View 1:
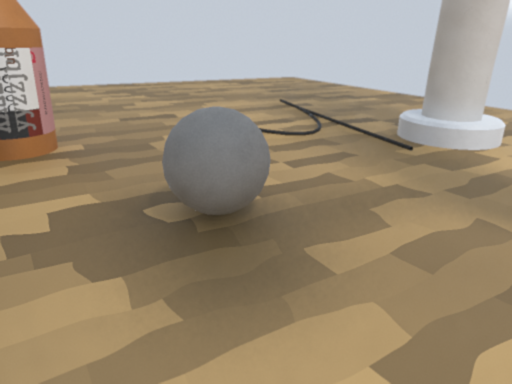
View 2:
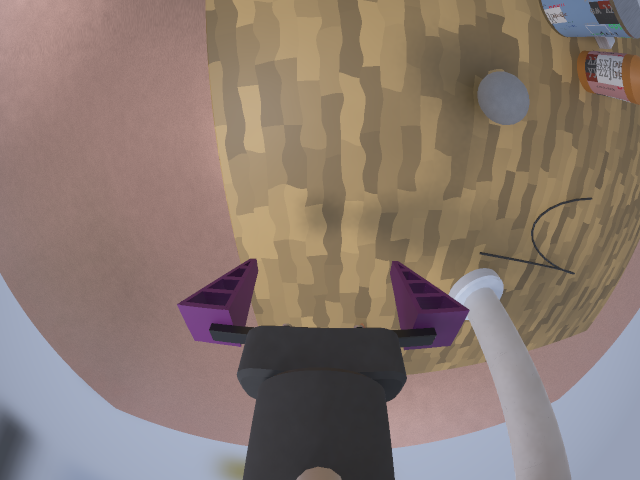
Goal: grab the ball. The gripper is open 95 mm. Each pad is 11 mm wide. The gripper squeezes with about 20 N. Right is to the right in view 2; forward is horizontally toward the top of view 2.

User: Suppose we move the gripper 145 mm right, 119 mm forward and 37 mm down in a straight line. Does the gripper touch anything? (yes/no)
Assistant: no
